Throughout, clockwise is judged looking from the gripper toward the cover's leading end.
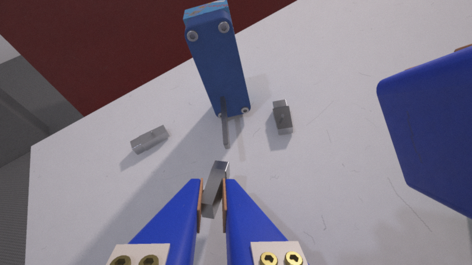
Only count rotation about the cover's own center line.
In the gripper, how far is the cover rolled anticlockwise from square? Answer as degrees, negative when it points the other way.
+6
